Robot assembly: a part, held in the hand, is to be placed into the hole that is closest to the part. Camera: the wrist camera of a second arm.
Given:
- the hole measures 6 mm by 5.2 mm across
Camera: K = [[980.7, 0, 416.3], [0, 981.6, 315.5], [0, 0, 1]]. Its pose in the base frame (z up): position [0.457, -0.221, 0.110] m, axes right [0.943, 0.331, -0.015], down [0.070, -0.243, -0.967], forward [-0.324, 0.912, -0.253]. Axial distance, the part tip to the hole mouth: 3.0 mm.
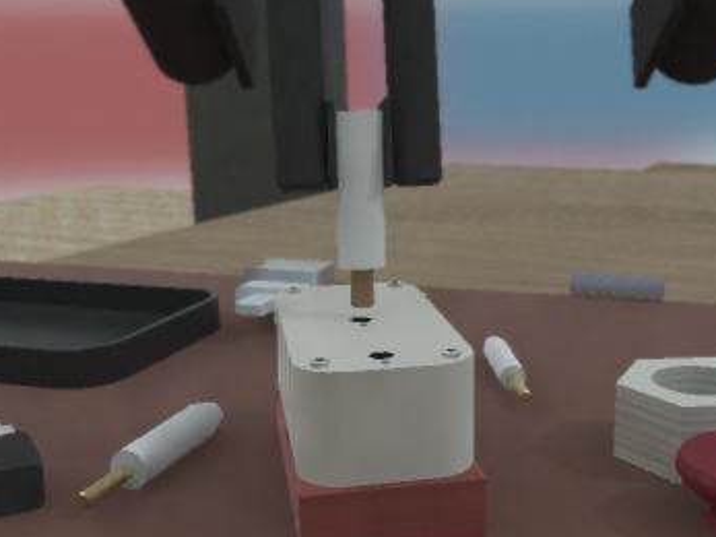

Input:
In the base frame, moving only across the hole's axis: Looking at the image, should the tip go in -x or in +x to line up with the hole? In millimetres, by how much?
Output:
0 mm
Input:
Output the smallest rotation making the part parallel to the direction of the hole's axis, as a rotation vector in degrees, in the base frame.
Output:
[2, 0, 0]
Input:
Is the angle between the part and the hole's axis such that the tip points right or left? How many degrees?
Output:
0°
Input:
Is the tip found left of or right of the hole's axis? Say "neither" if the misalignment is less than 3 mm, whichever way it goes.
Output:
neither
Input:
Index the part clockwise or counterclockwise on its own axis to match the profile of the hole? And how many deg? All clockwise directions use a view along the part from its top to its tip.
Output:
Can't tell exactly from this view: somewhere between 14° clockwise and 27° counterclockwise. A closer look or another angle would help.
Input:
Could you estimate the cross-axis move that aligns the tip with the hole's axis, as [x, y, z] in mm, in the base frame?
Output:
[0.1, -1.6, 0.0]
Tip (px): [362, 306]
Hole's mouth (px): [360, 319]
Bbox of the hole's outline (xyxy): [349, 316, 372, 322]
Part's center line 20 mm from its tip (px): [361, 223]
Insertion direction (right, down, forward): [0.01, 0.97, 0.25]
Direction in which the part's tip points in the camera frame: [0.01, 0.98, 0.22]
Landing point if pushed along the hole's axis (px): [363, 317]
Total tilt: 2°
